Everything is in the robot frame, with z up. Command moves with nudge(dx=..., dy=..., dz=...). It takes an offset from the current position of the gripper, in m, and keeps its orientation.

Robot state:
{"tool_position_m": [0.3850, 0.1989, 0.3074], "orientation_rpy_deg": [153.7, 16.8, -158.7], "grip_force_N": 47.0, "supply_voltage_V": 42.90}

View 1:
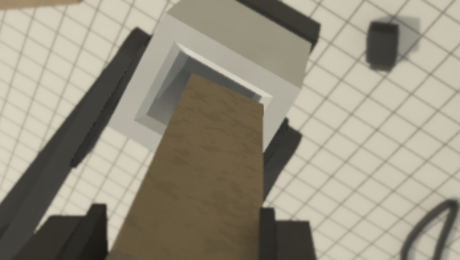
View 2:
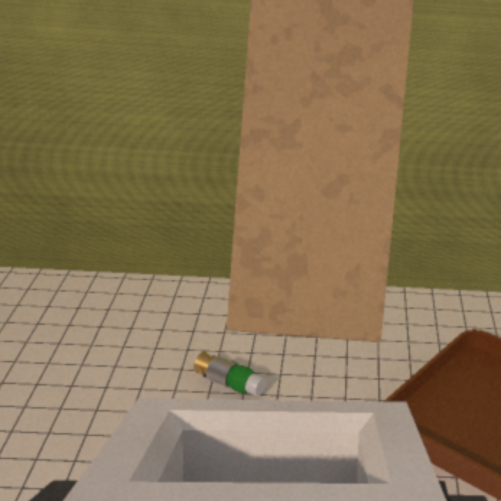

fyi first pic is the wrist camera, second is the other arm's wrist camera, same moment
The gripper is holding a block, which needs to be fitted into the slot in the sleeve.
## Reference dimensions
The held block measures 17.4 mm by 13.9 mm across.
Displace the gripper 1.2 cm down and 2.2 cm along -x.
nudge(dx=-0.0220, dy=0.0000, dz=-0.0120)
